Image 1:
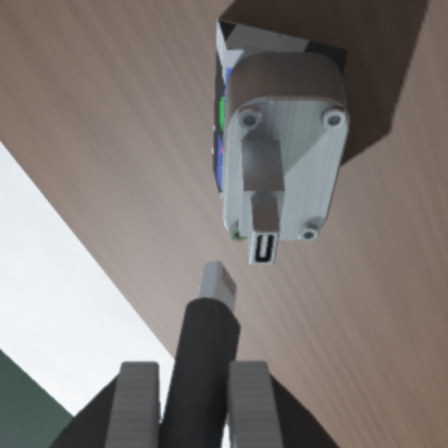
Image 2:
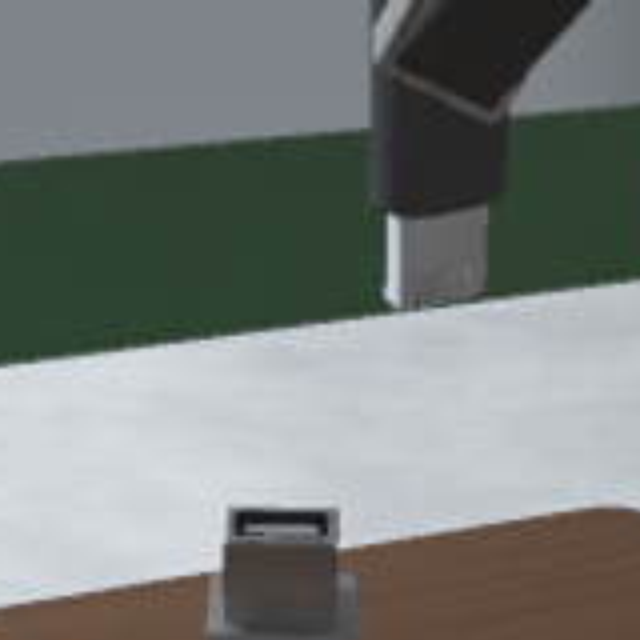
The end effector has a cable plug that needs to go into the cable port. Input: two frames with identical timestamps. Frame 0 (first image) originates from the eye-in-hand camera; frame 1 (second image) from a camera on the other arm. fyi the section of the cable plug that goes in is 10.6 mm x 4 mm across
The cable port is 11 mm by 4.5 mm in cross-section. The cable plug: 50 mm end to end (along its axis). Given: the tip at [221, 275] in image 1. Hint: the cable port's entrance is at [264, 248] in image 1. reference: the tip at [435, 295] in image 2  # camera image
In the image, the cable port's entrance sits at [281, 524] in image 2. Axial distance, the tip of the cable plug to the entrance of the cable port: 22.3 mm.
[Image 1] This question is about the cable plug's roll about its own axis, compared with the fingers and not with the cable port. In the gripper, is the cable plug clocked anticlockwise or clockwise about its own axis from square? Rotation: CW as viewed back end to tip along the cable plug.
Anticlockwise
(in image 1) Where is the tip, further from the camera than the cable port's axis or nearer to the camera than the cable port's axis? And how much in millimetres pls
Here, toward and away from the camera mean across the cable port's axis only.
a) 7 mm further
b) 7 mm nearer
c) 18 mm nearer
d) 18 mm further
c
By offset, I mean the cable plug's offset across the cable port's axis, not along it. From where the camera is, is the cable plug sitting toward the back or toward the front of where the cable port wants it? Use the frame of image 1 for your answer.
front
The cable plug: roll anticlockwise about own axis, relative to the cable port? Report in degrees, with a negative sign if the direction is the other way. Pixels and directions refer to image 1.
25.8
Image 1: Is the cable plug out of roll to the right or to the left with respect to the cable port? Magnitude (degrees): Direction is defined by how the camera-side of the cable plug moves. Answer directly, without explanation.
Left, 25.8 degrees
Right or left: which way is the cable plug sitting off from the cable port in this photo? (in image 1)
left
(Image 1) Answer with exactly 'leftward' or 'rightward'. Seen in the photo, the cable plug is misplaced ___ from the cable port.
leftward
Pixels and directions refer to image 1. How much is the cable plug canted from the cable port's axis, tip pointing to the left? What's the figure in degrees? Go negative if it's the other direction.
-9.9
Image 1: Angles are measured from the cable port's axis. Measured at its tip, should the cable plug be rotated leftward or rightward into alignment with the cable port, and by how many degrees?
Leftward, 9.9°
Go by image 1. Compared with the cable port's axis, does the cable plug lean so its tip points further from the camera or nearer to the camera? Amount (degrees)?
Nearer, 0.9 degrees
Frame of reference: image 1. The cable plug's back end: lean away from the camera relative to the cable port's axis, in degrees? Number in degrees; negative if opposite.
0.9
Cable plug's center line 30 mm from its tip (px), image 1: [199, 394]
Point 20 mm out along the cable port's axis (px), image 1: [269, 310]
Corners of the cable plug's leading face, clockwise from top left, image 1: [203, 261], [220, 259], [239, 287], [223, 290]
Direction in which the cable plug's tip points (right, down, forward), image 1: [0.17, -0.85, 0.50]
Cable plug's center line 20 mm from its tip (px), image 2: [439, 112]
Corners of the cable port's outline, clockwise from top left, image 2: [234, 510], [329, 512], [328, 538], [232, 536]
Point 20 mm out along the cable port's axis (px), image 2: [281, 380]
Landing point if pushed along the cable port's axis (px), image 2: [424, 458]
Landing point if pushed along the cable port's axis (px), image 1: [219, 202]
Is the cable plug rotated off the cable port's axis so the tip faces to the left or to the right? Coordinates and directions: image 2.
Right
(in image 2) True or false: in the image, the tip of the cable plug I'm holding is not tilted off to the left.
True
